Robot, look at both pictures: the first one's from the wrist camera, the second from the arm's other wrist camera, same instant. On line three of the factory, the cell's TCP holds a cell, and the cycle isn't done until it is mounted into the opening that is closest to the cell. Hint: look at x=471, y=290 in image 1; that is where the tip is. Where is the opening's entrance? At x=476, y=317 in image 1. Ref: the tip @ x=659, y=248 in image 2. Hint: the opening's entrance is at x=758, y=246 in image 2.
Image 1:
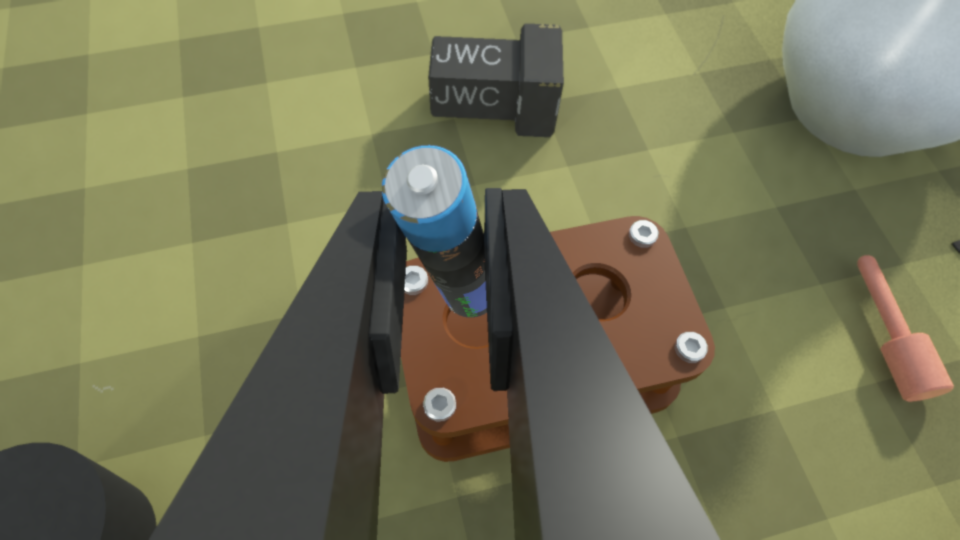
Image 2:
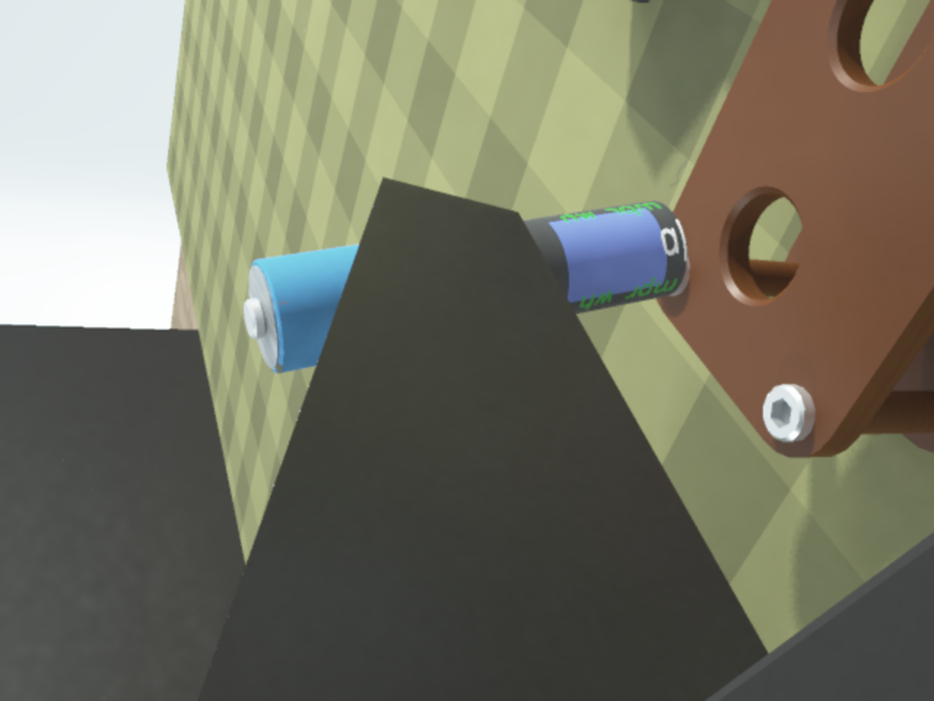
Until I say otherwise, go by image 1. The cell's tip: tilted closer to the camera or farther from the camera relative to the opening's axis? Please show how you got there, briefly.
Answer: Tip at x=471, y=290
30 mm back along its center line: x=443, y=227
If it were straight, that would be at x=474, y=199
The difference has a component of 27.0 px closer to the camera
At about 5.89 px/mm, that's 27.0 / 5.89 = 4.6 mm
Its back end leans asin(4.6 / 30) = 9° that way, so its tip points farther from the camera
Answer: farther
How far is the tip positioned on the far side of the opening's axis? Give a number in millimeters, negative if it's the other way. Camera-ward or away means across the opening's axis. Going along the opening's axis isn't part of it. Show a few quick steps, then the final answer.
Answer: Image 1: tip at x=471, y=290, opening at x=476, y=317
Image 2: tip at x=659, y=248, opening at x=758, y=246
Let g be the gap along the axis, d the offset away from image 1's camera, and s the offset to the right in image 1
s ≈ -1.0 mm
In image 1 it looks 4.9 mm out along the axis: 0.4 g + 0.91 d + 0.01 s = 4.9
In image 2 it looks 10.3 mm out along the axis: 0.74 g + 0.48 d - 0.47 s = 10.3
Solving: g = 13.7 mm, d = -0.6 mm
Answer: -0.6
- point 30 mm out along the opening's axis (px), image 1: x=479, y=243
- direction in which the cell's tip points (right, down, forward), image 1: [0.12, 0.33, 0.94]
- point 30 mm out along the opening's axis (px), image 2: x=530, y=226
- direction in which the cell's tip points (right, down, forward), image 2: [0.90, -0.18, 0.40]
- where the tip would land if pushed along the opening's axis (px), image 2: x=756, y=256
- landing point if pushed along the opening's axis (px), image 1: x=471, y=320
